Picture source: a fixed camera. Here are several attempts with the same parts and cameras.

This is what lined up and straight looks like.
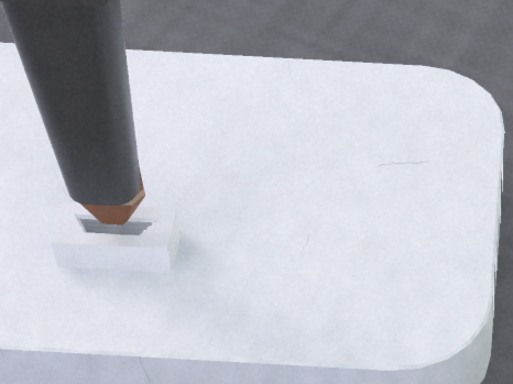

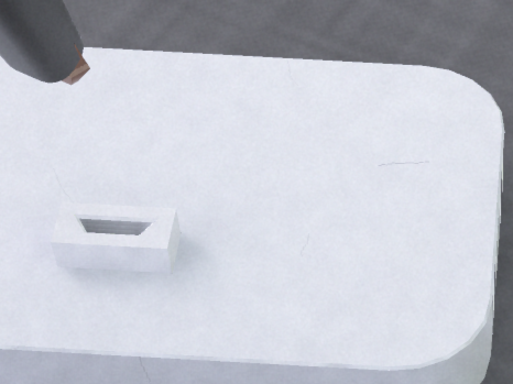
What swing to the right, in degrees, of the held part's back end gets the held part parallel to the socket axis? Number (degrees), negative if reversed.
11
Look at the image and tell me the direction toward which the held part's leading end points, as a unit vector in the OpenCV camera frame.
[0.06, 0.28, 0.96]

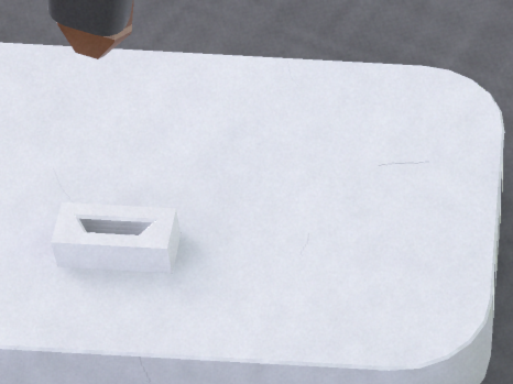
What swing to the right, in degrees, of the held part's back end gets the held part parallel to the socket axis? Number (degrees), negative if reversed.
-11
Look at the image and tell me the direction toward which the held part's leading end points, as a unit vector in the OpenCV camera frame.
[-0.23, 0.55, 0.80]

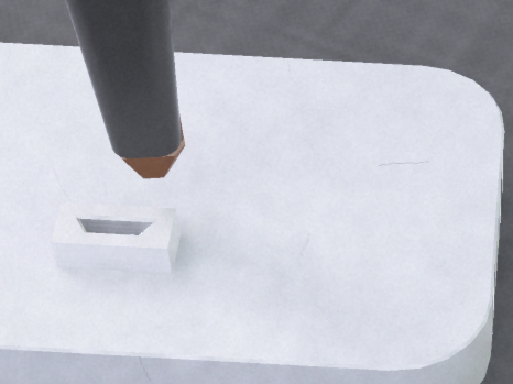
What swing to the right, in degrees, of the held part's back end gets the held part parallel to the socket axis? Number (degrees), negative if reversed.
0
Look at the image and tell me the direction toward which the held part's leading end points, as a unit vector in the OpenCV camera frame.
[-0.03, 0.59, 0.80]

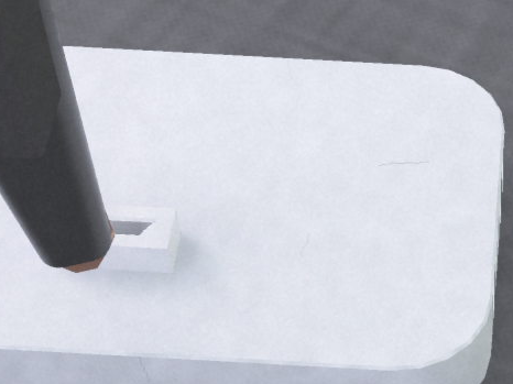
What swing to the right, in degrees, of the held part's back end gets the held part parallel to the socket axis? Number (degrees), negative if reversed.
4
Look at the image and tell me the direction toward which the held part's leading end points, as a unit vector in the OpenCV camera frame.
[-0.02, 0.42, 0.91]

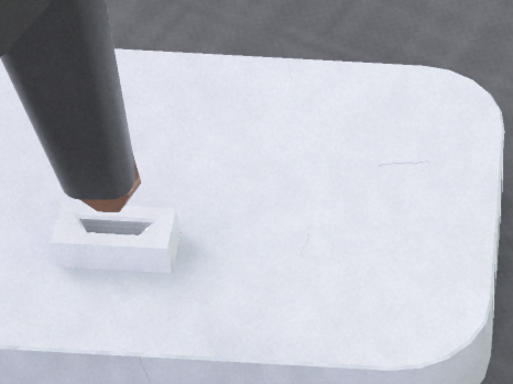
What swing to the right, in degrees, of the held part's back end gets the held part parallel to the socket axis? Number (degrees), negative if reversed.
3
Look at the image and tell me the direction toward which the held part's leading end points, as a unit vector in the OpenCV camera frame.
[-0.02, 0.48, 0.88]
